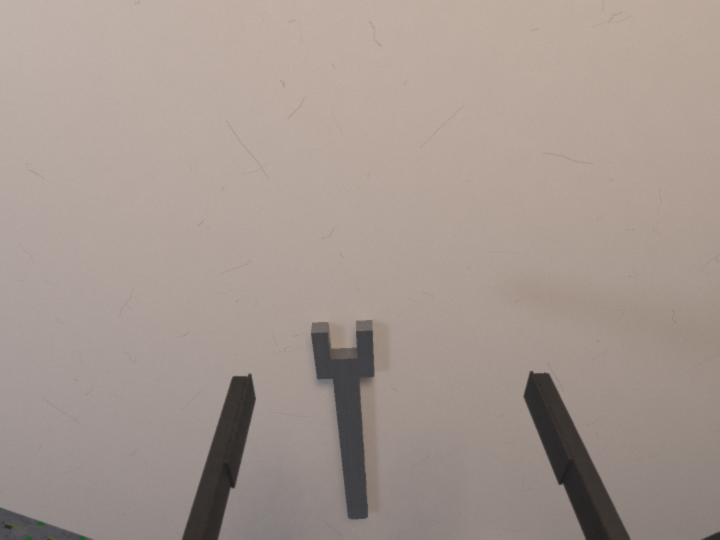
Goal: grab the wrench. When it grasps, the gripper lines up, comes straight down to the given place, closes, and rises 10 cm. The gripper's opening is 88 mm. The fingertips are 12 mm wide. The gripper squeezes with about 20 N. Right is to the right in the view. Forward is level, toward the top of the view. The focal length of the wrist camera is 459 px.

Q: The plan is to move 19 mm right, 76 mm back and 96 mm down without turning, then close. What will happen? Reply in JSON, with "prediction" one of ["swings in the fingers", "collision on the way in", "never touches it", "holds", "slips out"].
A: {"prediction": "collision on the way in"}
